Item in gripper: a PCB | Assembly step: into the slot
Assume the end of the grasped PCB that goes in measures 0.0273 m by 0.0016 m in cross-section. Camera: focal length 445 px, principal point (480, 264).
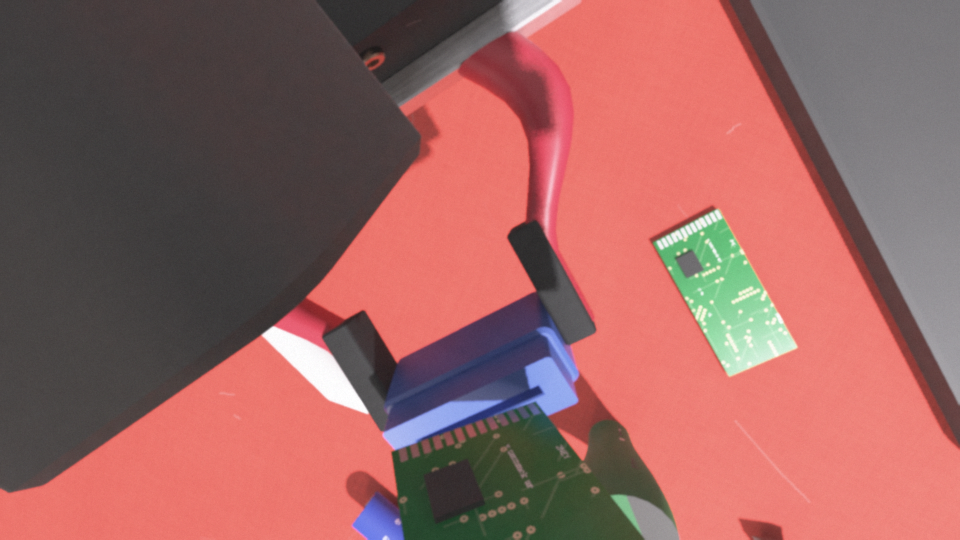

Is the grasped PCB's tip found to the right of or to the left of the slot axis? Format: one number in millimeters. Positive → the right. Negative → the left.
-2.0

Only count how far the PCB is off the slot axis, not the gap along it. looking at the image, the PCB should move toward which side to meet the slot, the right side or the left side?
the right side

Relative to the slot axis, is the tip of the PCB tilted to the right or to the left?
Left

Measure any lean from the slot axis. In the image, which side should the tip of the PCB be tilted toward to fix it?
Right

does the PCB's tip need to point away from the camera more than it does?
no

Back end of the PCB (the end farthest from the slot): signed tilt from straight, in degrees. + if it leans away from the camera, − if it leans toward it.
-12.0°

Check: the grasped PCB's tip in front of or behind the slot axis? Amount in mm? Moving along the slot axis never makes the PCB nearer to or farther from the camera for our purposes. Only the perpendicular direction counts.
3.2 mm in front

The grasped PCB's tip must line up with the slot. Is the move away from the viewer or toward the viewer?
Away

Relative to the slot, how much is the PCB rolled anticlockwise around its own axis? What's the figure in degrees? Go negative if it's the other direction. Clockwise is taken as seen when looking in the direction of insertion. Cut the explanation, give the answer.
-21.1

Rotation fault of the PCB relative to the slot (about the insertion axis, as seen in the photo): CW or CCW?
CW

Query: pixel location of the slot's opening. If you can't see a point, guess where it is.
(477, 418)

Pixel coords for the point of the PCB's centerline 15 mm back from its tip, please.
(491, 484)

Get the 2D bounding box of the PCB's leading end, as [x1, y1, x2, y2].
[390, 400, 536, 458]

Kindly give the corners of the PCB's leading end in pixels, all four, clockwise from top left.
(390, 450), (535, 400), (536, 407), (392, 458)

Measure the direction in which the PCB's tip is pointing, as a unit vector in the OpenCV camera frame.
[-0.28, -0.21, 0.94]

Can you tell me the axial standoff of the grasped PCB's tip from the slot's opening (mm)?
6.1

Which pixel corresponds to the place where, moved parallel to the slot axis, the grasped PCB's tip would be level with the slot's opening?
(468, 405)

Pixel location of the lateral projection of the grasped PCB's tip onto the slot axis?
(476, 442)

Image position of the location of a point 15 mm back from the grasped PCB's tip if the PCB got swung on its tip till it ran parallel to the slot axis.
(461, 502)
